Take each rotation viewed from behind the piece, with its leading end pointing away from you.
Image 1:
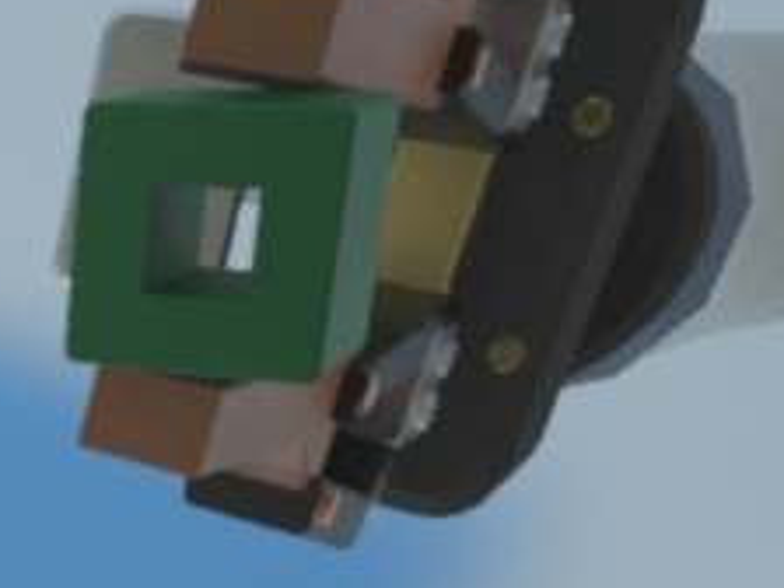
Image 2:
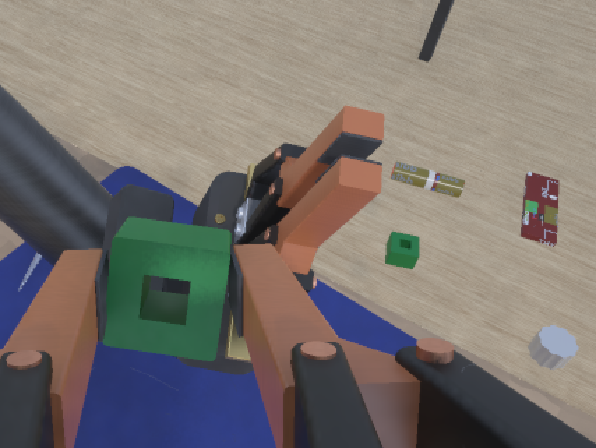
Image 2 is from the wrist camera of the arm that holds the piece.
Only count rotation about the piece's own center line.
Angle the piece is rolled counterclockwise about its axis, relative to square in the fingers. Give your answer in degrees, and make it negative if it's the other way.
-8.3

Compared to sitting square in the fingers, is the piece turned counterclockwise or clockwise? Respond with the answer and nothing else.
Clockwise

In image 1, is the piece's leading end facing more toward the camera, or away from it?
Toward
